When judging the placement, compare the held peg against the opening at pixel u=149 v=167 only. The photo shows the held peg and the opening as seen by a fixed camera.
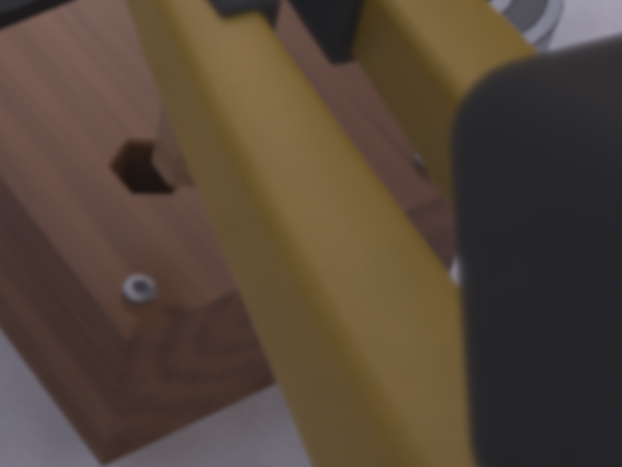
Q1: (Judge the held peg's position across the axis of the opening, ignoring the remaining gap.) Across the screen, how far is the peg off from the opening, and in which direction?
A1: 4.6 mm to the right
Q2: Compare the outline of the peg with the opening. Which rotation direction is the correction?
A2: Counterclockwise
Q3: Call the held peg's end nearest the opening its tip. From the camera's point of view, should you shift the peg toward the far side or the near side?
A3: The far side
